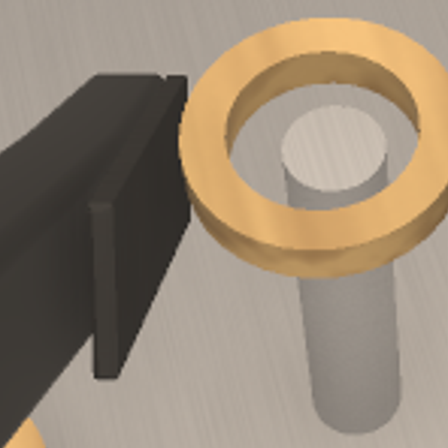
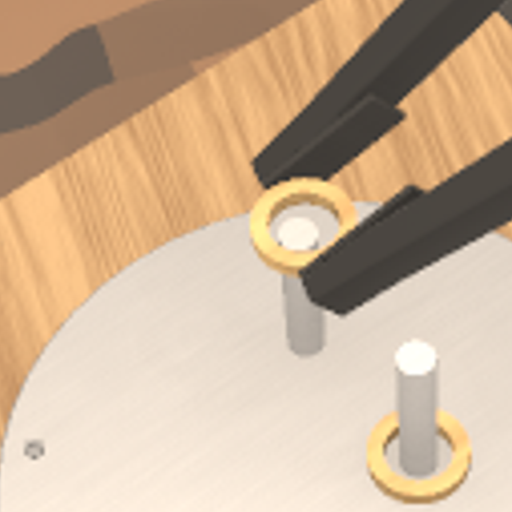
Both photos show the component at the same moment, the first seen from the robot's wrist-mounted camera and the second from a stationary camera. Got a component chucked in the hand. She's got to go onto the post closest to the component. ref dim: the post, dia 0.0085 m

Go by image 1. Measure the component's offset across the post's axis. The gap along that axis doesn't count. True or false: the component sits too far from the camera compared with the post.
False

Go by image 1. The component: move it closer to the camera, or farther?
Farther

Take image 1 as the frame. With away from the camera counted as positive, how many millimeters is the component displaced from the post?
-1 mm

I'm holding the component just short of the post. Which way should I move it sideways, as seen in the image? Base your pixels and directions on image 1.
Right.
